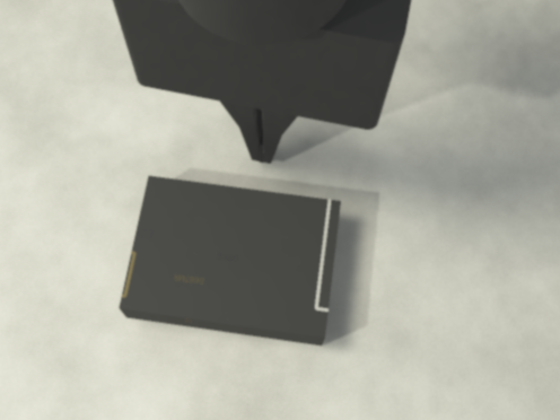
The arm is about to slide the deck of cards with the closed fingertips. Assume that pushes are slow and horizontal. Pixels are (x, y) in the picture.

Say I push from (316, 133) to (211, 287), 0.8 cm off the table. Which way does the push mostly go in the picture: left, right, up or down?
down

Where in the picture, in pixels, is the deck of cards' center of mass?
(233, 259)

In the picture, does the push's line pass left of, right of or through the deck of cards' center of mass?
Through it

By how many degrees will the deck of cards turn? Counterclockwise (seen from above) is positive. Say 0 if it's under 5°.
0
